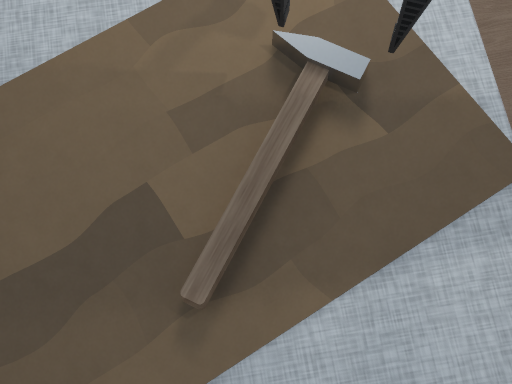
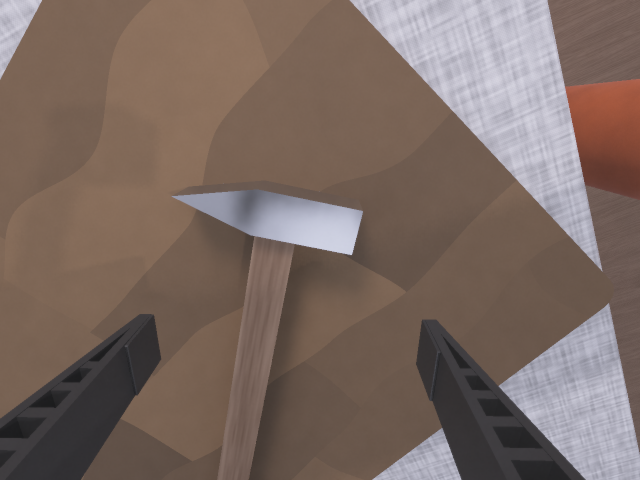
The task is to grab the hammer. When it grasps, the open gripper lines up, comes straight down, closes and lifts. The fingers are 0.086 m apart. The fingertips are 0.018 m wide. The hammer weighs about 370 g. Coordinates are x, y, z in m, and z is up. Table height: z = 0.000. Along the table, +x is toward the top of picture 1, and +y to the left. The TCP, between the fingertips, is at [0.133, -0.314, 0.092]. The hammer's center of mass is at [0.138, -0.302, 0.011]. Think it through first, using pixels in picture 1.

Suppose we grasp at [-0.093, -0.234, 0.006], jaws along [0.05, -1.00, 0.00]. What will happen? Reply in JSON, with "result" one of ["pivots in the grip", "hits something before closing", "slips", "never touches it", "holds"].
Open fingertips: [185, 333] and [292, 327]
Their height above the table: 0.006 m
Way in: clear.
Between the pads: nothing. They close 0.011 m to the side of it.
Answer: {"result": "never touches it"}
